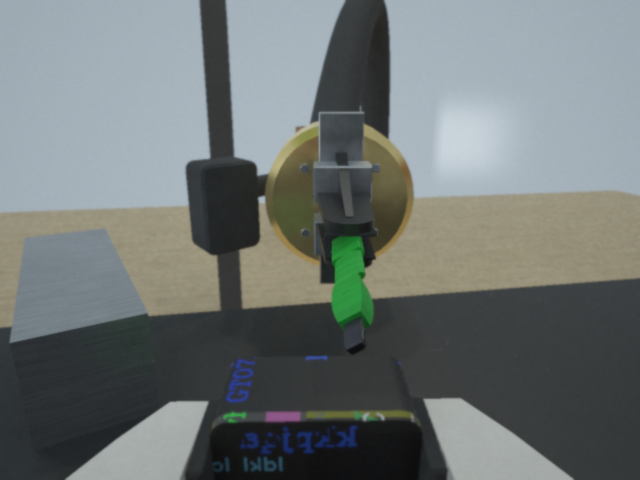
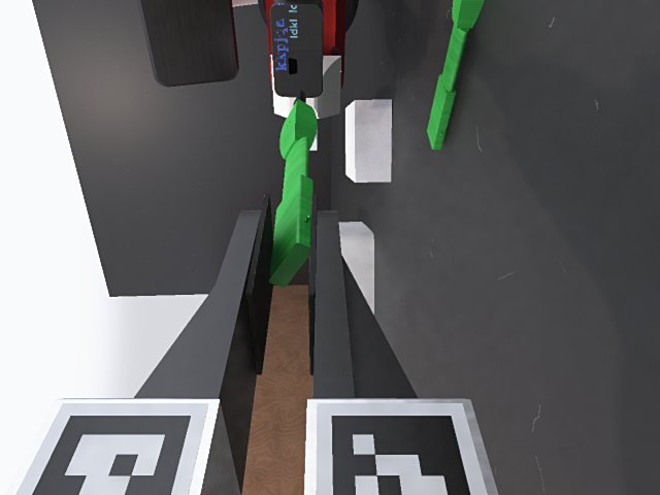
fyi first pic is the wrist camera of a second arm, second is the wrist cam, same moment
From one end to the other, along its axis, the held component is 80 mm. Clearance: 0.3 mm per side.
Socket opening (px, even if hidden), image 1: [340, 388]
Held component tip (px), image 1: [356, 349]
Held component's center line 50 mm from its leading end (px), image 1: [348, 265]
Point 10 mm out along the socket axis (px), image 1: [337, 356]
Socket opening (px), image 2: [292, 66]
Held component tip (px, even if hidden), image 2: [300, 97]
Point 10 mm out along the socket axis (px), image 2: [291, 75]
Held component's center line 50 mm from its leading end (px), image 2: [295, 179]
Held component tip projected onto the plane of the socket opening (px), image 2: [302, 80]
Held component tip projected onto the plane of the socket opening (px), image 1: [365, 402]
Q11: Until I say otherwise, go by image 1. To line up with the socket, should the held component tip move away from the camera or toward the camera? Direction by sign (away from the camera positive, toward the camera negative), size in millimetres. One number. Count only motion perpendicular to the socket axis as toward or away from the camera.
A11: -3.7
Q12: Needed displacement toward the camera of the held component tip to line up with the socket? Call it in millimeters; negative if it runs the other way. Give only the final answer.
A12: 3.7
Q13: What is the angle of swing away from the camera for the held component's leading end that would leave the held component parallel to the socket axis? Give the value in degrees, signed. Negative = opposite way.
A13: 1.1
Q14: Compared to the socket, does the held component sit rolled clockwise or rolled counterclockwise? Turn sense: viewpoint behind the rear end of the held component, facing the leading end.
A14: Clockwise
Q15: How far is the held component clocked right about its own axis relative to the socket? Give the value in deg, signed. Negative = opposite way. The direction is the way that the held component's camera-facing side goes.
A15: -30.9
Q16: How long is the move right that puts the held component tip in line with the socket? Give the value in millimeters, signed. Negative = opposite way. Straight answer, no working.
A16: -4.2
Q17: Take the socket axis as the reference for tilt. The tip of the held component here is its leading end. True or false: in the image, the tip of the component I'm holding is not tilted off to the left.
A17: False
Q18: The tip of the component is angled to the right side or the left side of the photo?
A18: It is angled to the left side.
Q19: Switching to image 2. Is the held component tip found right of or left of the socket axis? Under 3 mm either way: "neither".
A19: Right
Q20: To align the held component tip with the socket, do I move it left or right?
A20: Left
